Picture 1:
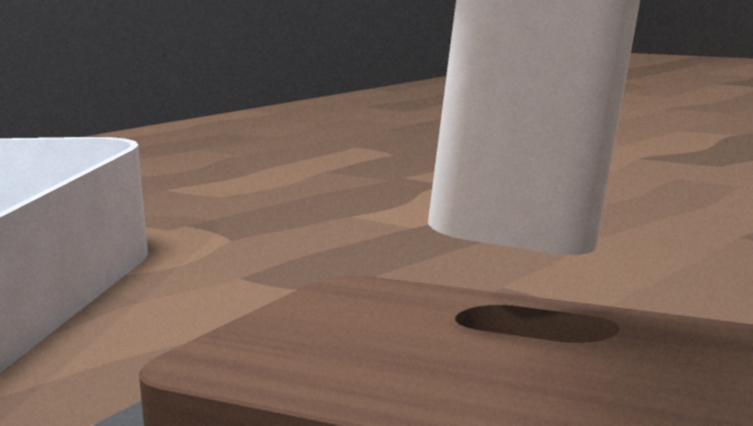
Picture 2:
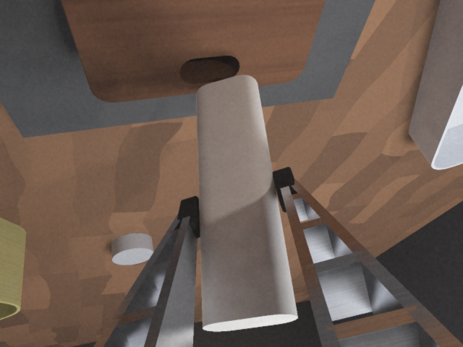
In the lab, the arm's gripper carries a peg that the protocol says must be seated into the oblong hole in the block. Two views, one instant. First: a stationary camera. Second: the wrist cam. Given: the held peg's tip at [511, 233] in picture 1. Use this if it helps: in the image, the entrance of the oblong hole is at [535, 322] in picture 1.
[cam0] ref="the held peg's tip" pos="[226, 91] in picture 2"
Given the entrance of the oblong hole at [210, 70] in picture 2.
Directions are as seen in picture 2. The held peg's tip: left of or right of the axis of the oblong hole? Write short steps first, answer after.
Tip at [226, 91], oblong hole at [210, 70]
Gap along the axis ≈ 16.1 mm
Pushed straight in, it lands at [219, 69]
Its miss has a component of 8.4 px right
Scale that way ≈ 2.0 px/mm
Offset = 8.4 / 2.0 = 4.2 mm
Answer: right
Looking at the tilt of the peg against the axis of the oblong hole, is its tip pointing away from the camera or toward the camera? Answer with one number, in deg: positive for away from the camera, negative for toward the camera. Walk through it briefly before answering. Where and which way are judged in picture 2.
If it were straight, the peg would be seen about 45° from end-on
It's seen about 43° from end-on
Its tail end leans 45 - 43 = 2° toward the camera, so its tip points away from the camera
Answer: 2
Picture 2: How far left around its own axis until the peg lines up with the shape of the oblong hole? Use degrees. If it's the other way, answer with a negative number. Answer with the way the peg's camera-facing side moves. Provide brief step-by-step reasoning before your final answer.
Across its tip, its midline runs from [197, 99] to [257, 83]
Matched to the oblong hole, that would run from [195, 91] to [257, 91]
So it's rolled about 21° left
Answer: -21
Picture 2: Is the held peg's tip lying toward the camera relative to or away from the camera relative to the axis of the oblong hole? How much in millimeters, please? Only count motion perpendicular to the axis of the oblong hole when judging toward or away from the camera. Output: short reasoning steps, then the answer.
Picture 2: tip at [226, 91], oblong hole at [210, 70]
Picture 1: tip at [511, 233], oblong hole at [535, 322]
Let g be the gap along the axis, d the offset away from picture 2's camera, and s the offset to the right in picture 2
s ≈ 4.2 mm
In picture 2 it looks 11.8 mm out along the axis: 0.66 g + 0.75 d - 0.01 s = 11.8
In picture 1 it looks 16.0 mm out along the axis: 0.95 g + 0.32 d + 0.04 s = 16.0
Solving: g = 16.1 mm, d = 1.6 mm
Answer: away, 1.6 mm
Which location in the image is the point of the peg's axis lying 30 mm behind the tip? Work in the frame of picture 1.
[536, 68]
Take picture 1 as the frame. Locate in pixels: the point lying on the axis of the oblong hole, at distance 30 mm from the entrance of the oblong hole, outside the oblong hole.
[533, 159]
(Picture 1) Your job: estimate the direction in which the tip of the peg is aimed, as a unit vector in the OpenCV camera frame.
[-0.11, 0.95, 0.31]
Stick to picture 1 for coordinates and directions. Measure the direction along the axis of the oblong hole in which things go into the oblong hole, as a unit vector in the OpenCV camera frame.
[0.04, 0.97, 0.23]
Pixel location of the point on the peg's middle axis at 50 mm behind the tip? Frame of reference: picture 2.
[235, 179]
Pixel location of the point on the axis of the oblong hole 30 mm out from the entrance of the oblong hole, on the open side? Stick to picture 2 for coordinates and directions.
[224, 113]
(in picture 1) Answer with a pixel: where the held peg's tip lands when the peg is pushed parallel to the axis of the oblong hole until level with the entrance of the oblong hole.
[513, 319]
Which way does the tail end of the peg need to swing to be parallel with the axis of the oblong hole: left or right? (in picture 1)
left
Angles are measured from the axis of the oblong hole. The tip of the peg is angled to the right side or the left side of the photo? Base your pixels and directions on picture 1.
It is angled to the left side.
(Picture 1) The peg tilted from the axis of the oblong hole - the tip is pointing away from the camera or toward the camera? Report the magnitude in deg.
away, 4°
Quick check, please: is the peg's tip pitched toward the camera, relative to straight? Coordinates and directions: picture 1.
No
